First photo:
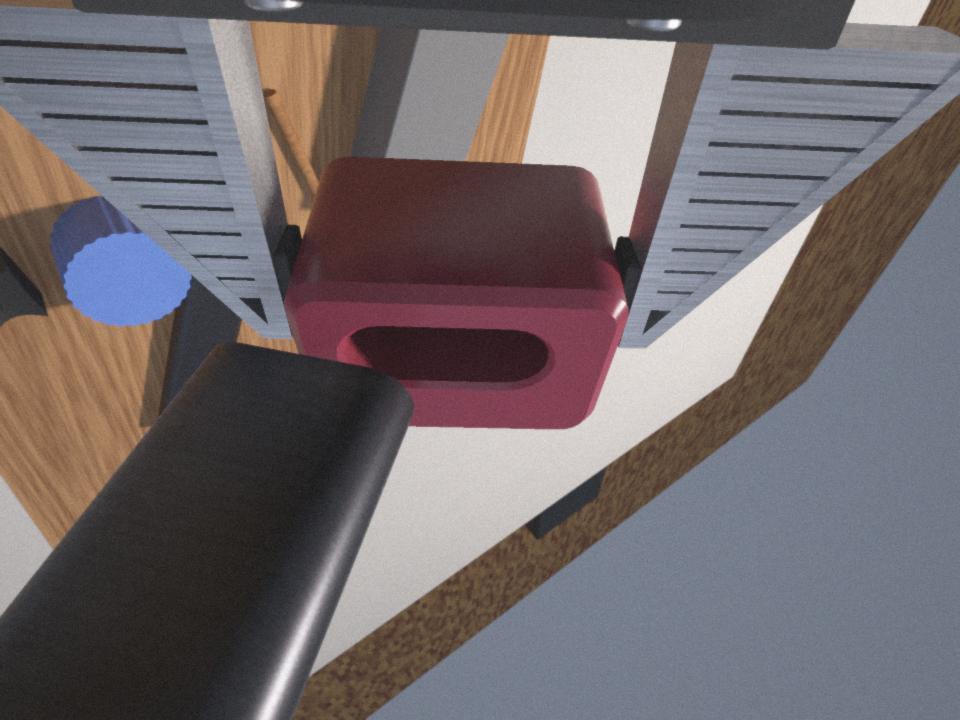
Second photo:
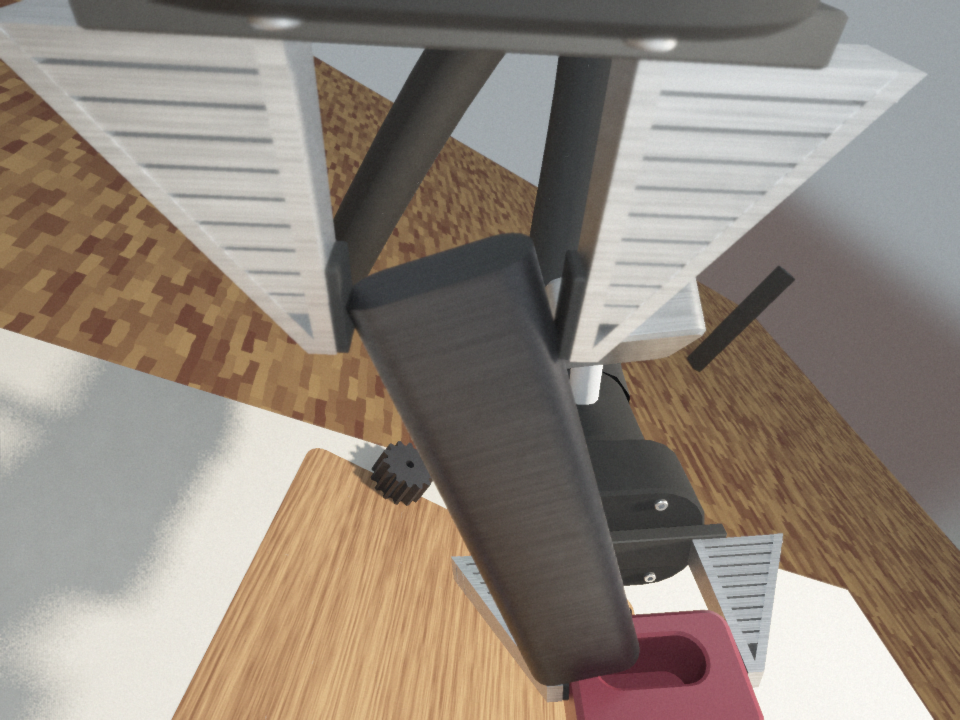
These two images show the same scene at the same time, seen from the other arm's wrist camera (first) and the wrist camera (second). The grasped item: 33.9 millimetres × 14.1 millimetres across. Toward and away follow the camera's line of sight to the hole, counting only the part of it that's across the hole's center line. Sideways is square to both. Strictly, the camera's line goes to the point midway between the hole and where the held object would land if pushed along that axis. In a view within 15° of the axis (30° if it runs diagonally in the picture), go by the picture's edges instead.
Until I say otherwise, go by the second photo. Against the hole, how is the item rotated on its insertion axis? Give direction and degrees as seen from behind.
Anticlockwise 2°

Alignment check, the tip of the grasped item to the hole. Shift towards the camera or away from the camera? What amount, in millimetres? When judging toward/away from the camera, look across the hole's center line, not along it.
Away, 9.1 mm

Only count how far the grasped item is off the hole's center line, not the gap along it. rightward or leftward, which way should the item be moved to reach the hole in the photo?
rightward

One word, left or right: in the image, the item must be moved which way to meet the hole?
right

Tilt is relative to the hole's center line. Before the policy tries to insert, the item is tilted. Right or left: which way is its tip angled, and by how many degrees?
Right, 14 degrees

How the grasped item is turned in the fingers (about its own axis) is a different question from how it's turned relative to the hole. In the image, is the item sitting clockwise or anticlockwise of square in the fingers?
anticlockwise
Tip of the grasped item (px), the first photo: (311,385)
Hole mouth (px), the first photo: (446,360)
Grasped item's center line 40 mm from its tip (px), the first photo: (155,652)
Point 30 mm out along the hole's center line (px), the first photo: (439,536)
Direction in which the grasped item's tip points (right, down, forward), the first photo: [0.22, -0.70, 0.68]
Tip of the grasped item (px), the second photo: (583,654)
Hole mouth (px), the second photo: (650,659)
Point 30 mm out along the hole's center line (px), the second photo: (665,613)
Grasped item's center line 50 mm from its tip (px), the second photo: (546,558)
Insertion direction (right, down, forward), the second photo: [0.05, 0.76, 0.64]
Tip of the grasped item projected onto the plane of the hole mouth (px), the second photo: (581,663)
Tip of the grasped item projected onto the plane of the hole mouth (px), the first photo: (318,355)
